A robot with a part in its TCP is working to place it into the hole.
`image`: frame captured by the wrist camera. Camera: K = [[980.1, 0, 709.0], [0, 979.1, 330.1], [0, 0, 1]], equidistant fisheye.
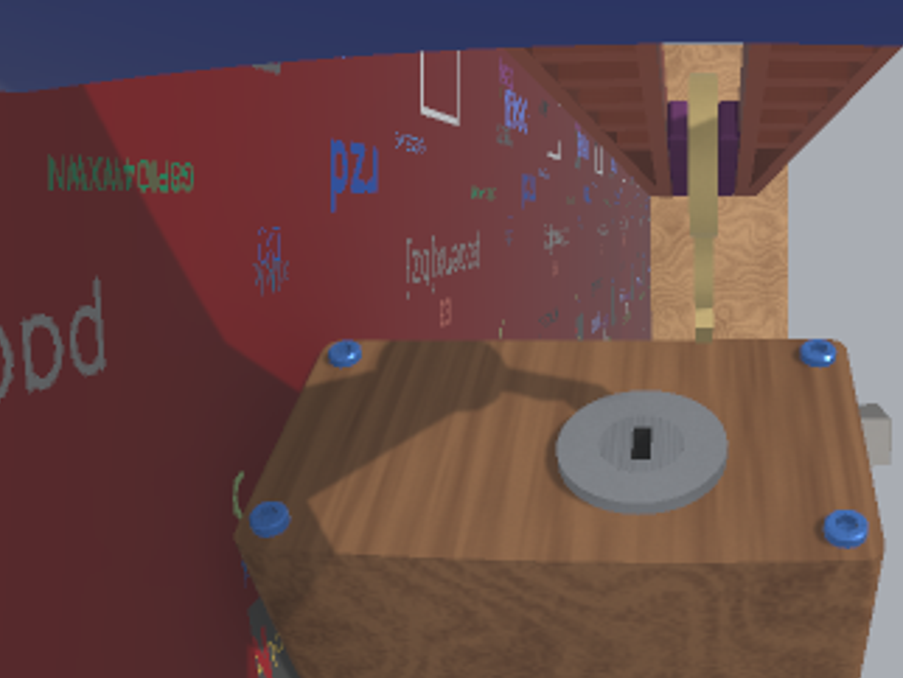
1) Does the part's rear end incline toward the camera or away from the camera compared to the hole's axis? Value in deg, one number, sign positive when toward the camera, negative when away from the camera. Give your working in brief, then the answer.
If it were straight, the part would be seen about 55° from end-on
It's seen about 51° from end-on
Its rear end leans 55 - 51 = 4° toward the camera, so its tip points away from the camera
So: 4
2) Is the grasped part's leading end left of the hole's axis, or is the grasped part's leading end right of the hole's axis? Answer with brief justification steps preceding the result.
Tip at (704, 338), hole at (641, 443)
Gap along the axis ≈ 14.6 mm
Pushed straight in, it lands at (704, 412)
Its miss has a component of 63.5 px right
Scale that way ≈ 6.3 px/mm
Offset = 63.5 / 6.3 = 10.1 mm
So: Right
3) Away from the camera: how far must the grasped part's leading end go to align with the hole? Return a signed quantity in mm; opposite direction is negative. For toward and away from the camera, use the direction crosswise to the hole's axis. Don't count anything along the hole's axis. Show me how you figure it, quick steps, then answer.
Tip at (704, 338), hole at (641, 443)
Gap along the axis ≈ 14.6 mm
Pushed straight in, it lands at (704, 412)
Its miss has a component of 29.2 px away from the camera
Scale that way ≈ 4.06 px/mm
Offset = 29.2 / 4.06 = 7.2 mm
So: -7.2
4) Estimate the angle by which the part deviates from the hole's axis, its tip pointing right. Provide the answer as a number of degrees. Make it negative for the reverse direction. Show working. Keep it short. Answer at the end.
Tip at (704, 338)
30 mm back along its center line: (703, 165)
If it were straight, that would be at (703, 159)
The difference has a component of 0.6 px left
At about 7.35 px/mm, that's 0.6 / 7.35 = 0.1 mm
Its rear end leans asin(0.1 / 30) = 0° that way
So: 0
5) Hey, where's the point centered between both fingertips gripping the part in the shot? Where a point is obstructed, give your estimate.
(703, 179)
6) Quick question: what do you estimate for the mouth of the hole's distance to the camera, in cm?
15.3 cm
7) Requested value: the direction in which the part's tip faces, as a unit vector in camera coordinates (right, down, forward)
[0.00, 0.79, 0.62]
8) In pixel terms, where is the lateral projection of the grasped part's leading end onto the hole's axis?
(637, 368)
